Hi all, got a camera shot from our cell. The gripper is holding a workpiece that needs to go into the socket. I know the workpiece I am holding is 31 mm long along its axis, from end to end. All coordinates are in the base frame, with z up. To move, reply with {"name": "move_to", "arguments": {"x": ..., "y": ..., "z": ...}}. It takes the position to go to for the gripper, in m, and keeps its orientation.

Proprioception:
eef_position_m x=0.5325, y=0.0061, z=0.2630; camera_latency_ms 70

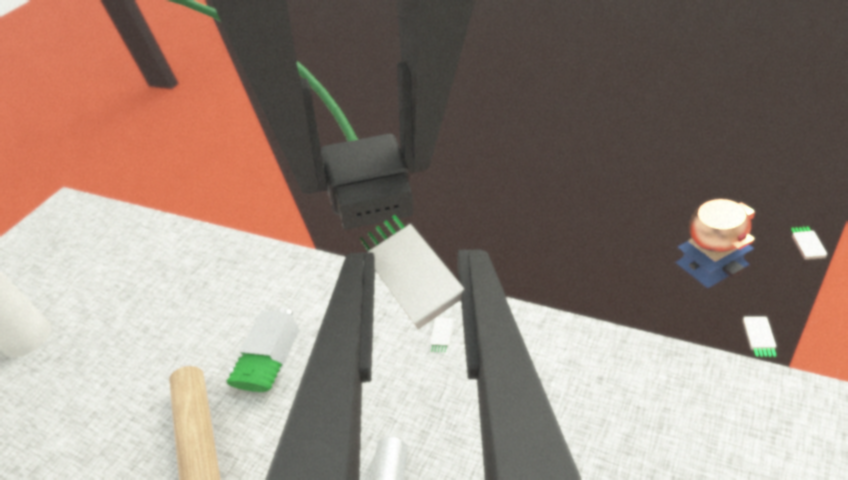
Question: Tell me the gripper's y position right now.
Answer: 0.0061 m
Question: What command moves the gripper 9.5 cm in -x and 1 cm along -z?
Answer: {"name": "move_to", "arguments": {"x": 0.4375, "y": 0.0061, "z": 0.2530}}
